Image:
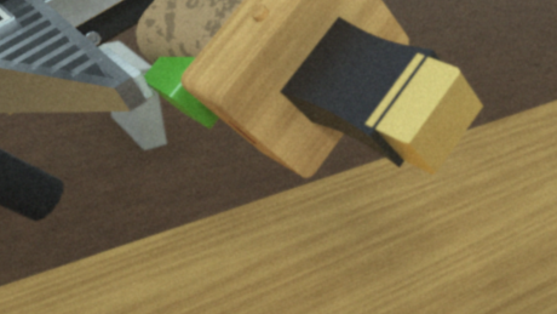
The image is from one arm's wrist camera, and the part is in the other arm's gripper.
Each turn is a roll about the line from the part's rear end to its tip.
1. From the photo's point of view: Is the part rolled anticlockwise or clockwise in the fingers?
anticlockwise
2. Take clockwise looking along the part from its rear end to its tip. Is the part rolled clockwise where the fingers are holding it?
yes
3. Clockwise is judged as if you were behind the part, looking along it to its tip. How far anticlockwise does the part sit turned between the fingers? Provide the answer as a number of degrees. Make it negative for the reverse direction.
-17.4
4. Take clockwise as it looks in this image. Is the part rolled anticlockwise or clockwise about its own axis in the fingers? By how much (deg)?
anticlockwise, 17.4 deg
